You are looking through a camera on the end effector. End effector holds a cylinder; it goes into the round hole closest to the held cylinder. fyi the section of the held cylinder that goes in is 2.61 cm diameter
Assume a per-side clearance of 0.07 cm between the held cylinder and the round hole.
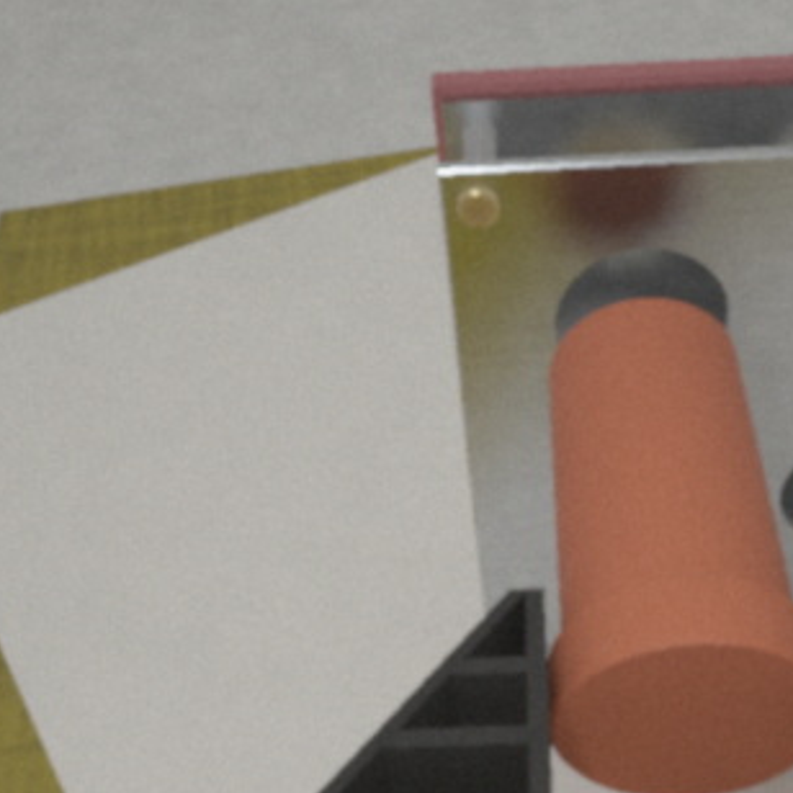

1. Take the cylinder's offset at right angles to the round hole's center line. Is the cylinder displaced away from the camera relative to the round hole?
No
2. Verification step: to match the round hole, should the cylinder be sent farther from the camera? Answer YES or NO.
YES
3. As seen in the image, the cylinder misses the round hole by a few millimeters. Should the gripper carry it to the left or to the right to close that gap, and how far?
To the right, 0.9 mm
